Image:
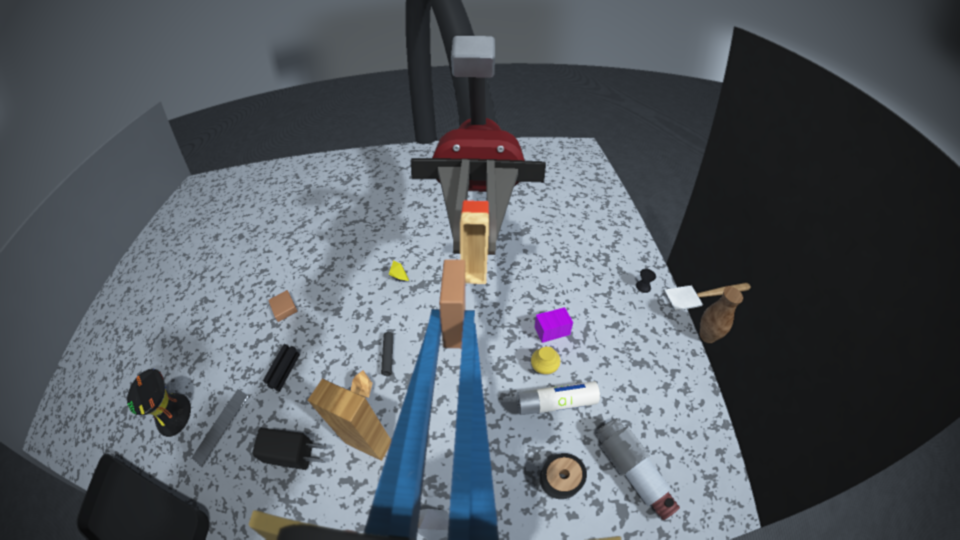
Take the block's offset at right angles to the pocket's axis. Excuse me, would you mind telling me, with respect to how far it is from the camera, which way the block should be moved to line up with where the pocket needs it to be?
Nearer the camera
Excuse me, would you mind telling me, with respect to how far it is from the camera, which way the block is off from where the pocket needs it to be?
Too far from the camera
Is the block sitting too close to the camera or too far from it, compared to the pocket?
Too far
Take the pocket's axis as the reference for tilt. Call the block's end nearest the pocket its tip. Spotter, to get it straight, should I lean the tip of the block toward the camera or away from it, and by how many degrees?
Away from the camera, 8°
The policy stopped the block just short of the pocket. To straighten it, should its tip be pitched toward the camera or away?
Its tip should be pitched away from the camera.
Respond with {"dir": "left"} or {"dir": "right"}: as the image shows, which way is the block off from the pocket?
{"dir": "left"}
